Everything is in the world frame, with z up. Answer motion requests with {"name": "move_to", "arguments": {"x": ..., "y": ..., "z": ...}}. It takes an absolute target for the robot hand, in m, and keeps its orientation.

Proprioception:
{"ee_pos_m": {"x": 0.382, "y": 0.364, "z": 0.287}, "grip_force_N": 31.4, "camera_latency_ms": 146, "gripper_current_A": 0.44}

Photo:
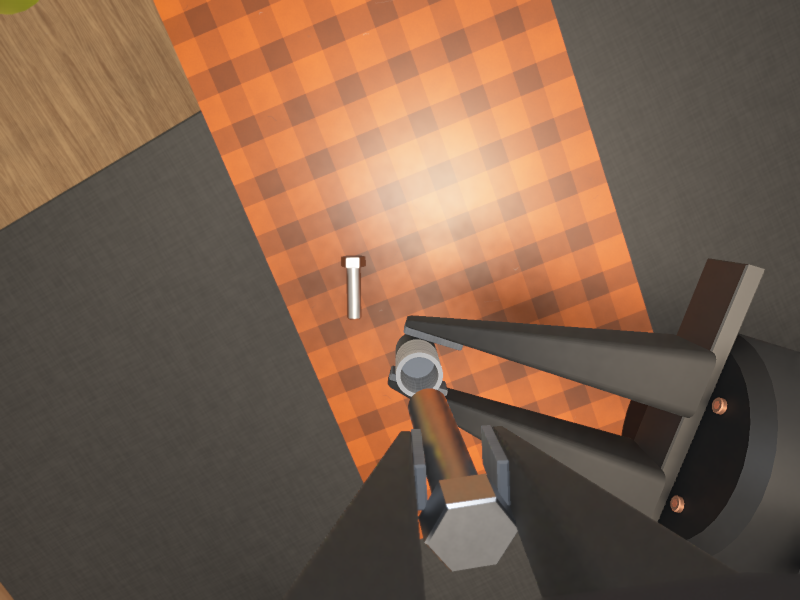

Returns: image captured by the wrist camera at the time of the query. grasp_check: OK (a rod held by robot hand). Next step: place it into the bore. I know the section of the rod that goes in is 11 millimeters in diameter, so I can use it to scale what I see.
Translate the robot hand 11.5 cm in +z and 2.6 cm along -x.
{"name": "move_to", "arguments": {"x": 0.356, "y": 0.364, "z": 0.402}}
